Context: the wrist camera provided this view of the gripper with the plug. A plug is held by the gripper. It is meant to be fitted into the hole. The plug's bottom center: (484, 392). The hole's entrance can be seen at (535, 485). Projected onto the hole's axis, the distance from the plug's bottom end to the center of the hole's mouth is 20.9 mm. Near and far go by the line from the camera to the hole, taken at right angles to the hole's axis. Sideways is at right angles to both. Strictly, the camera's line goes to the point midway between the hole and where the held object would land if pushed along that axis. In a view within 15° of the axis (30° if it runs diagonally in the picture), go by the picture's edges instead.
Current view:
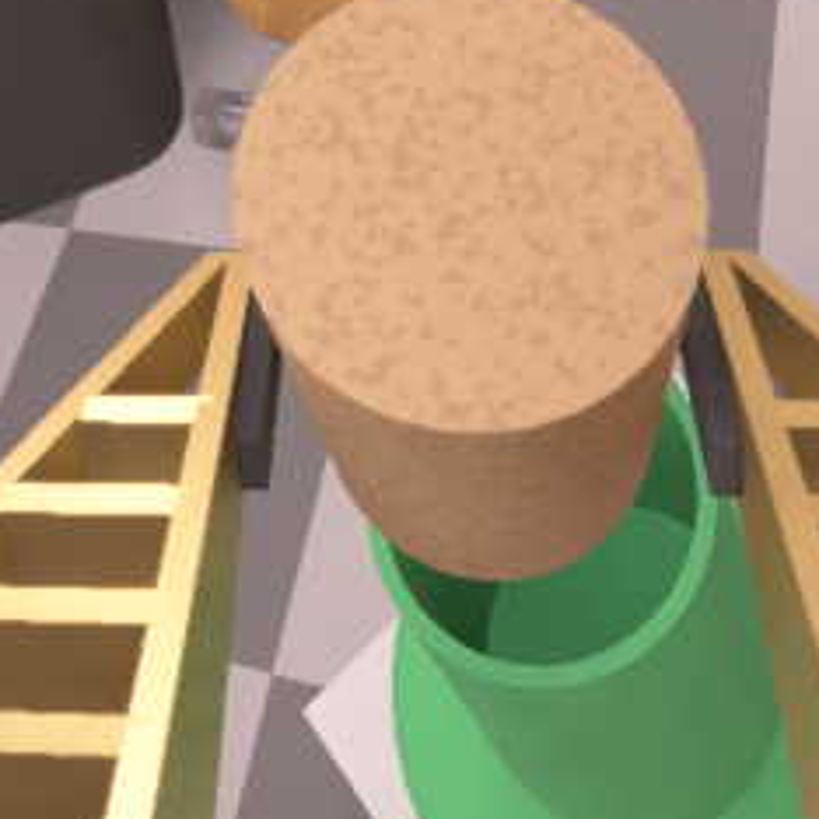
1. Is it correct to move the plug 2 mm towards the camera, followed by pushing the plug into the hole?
Not yet. That move goes the wrong way. Tilt the plug's top 8° left and 12° away from the camera, pivoting on its bottom. Shift the plug 2 mm away from the camera. Then guide it straight in.
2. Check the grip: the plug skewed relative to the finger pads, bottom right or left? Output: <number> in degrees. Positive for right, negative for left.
1
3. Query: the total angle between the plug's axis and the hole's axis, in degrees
14°
